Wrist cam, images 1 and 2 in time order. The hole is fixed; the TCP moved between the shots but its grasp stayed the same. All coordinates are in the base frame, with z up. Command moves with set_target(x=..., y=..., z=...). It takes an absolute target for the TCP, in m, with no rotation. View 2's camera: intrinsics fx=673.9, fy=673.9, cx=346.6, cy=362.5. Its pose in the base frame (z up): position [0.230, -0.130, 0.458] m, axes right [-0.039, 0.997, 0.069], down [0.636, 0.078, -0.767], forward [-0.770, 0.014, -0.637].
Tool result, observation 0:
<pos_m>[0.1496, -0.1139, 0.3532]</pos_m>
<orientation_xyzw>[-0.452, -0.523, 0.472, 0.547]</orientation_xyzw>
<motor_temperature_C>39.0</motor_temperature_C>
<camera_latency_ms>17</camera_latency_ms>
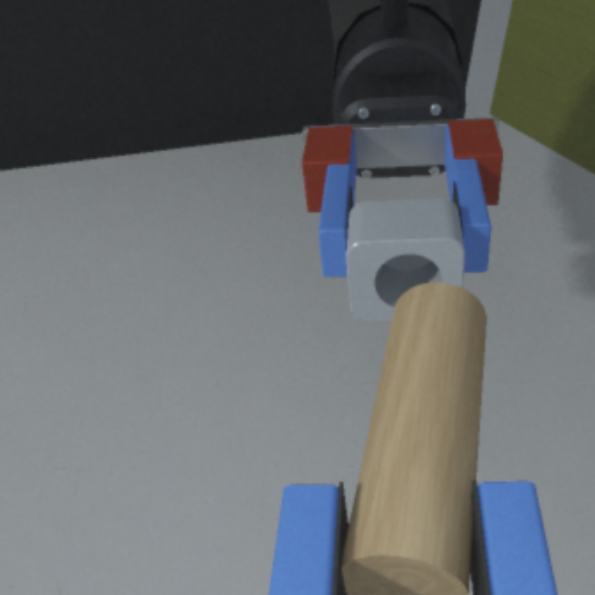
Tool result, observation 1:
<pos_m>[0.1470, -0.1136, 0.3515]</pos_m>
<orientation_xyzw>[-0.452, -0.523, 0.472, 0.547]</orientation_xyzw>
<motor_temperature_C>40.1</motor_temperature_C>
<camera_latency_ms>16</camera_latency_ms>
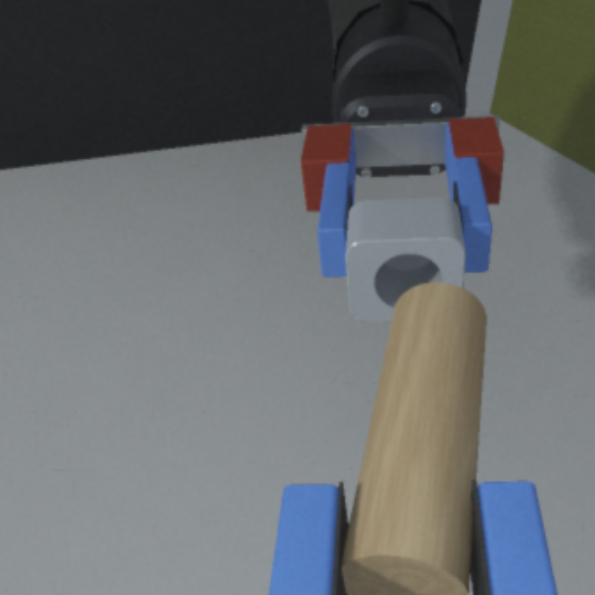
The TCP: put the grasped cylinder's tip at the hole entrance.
set_target(x=0.0820, y=-0.1154, z=0.3200)
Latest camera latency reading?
16 ms
